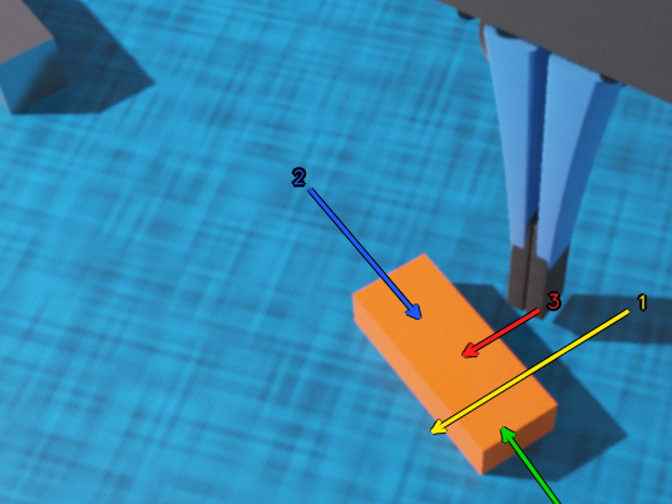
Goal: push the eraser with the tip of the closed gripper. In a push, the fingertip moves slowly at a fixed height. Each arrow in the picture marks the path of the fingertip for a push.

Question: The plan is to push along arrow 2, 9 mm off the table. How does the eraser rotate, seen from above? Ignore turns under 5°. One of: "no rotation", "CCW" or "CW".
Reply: no rotation
